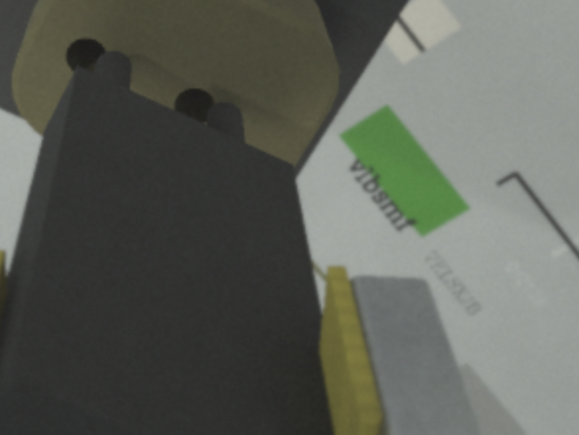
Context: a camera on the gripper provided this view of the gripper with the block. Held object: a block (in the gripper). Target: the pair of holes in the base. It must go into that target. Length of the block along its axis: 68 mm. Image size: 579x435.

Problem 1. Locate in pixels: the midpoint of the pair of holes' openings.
(140, 82)
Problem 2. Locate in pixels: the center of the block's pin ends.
(169, 90)
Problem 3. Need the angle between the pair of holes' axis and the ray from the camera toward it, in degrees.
26°
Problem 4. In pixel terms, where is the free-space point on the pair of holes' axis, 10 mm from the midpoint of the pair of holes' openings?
(138, 115)
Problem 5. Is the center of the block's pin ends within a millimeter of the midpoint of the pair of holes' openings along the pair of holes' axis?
No
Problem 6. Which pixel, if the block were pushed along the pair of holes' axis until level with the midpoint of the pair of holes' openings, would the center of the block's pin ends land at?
(169, 81)
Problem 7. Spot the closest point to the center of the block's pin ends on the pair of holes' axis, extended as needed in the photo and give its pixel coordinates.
(140, 91)
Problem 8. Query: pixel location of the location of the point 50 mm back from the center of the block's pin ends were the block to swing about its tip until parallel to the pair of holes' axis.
(166, 330)
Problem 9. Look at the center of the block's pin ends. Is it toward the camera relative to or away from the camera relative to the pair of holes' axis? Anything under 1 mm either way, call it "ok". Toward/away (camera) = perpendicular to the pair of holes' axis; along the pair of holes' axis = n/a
ok
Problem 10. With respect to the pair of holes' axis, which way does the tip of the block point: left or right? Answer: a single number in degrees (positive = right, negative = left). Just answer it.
0
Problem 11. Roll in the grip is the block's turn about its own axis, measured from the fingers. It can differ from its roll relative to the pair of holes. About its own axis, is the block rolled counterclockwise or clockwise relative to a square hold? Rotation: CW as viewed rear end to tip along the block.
Clockwise
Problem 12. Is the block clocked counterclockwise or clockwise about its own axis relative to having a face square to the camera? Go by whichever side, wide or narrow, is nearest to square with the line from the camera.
Clockwise
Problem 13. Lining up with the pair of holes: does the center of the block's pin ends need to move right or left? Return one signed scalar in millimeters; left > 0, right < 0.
4.1
